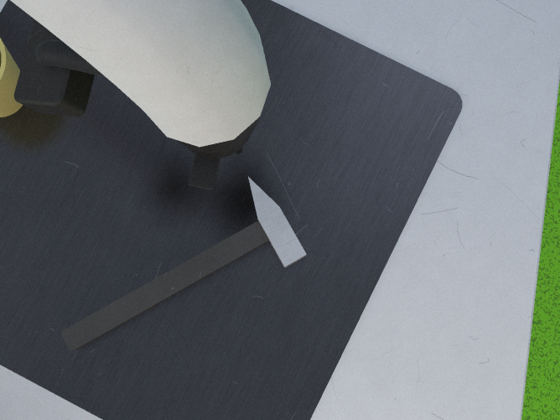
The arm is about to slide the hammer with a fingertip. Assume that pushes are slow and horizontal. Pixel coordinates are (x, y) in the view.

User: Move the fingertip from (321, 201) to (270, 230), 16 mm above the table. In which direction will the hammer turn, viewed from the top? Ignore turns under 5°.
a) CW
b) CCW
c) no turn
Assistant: c
